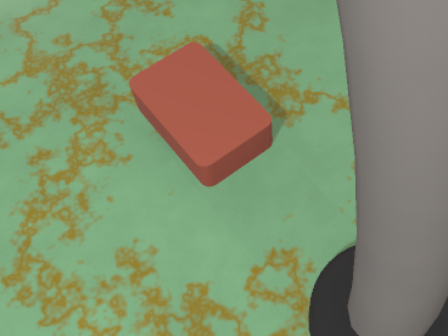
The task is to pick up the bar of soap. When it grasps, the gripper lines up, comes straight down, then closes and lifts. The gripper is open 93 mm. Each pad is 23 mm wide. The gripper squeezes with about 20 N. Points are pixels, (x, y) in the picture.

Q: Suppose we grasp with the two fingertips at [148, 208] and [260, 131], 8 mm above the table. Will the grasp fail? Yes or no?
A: Yes
